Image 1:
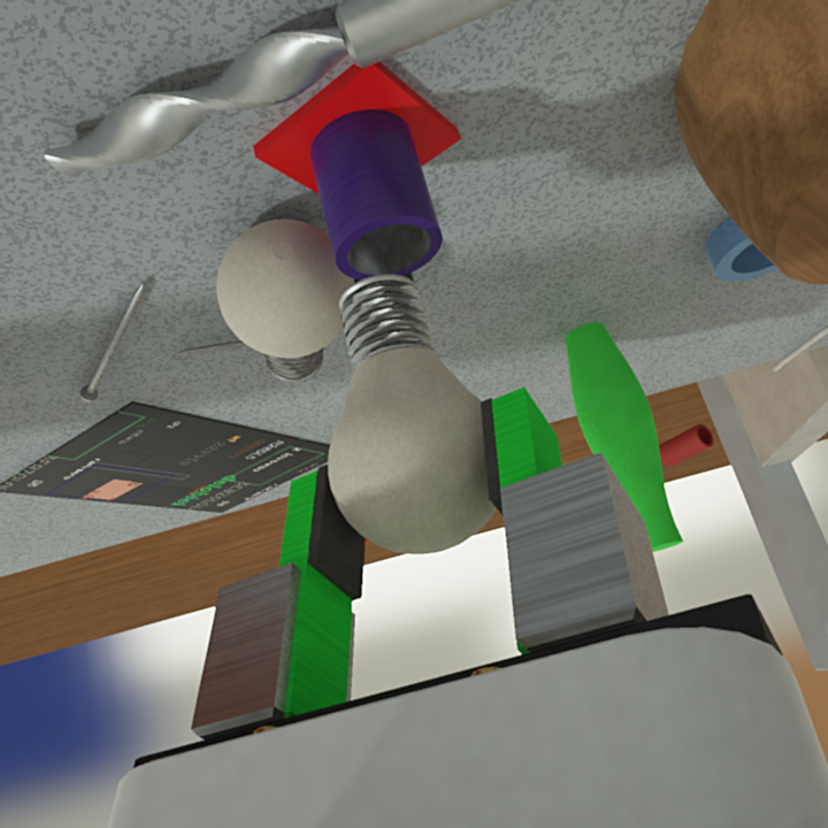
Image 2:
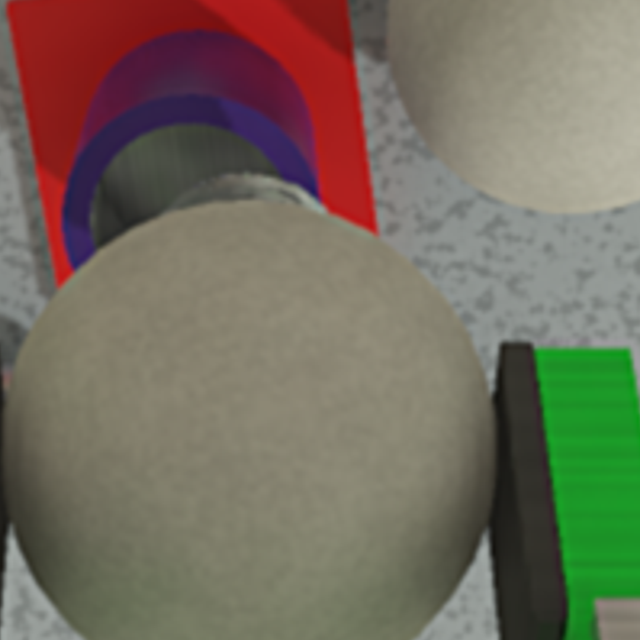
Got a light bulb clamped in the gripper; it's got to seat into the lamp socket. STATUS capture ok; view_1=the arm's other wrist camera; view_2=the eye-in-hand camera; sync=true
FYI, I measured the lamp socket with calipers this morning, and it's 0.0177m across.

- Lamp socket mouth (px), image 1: (389, 250)
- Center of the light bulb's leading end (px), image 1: (378, 295)
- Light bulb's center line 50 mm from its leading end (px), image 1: (433, 529)
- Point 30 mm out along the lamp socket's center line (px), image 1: (424, 379)
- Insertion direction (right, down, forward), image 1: [-0.24, -0.91, 0.35]
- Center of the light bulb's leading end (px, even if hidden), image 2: (244, 266)
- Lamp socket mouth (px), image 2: (191, 222)
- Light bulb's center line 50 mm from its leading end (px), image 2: (250, 535)
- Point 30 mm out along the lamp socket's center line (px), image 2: (181, 339)
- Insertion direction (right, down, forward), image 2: [0.01, -0.32, 0.95]
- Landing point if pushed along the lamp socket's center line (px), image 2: (244, 234)
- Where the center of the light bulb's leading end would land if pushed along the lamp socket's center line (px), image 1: (368, 258)

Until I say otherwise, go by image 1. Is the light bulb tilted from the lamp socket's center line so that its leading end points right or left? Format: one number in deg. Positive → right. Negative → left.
1

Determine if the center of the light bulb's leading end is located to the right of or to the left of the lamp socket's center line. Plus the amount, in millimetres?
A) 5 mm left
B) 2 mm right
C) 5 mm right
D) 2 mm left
A

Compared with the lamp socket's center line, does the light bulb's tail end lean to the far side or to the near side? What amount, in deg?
Near side, 1°

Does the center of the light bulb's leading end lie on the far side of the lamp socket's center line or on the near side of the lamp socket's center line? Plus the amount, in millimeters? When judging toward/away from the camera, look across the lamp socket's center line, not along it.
Far side, 1 mm
